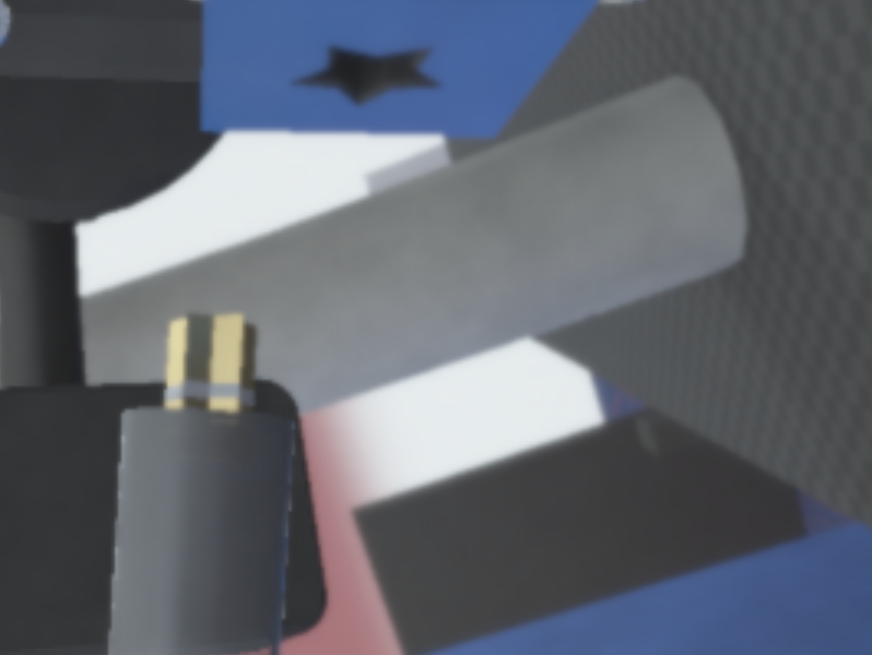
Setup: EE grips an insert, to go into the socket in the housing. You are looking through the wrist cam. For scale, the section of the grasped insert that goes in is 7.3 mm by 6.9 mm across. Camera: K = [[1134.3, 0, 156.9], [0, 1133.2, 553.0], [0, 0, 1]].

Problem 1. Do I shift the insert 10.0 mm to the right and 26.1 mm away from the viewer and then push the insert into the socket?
No. That move goes the wrong way. Move the insert 10.0 mm to the right and 26.1 mm toward the viewer. Then slide it straight in.
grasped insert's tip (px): [214, 320]
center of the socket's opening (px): [370, 75]
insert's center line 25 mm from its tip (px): [196, 621]
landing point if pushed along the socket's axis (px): [218, 202]
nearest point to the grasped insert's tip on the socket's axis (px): [363, 241]
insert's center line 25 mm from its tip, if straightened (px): [204, 621]
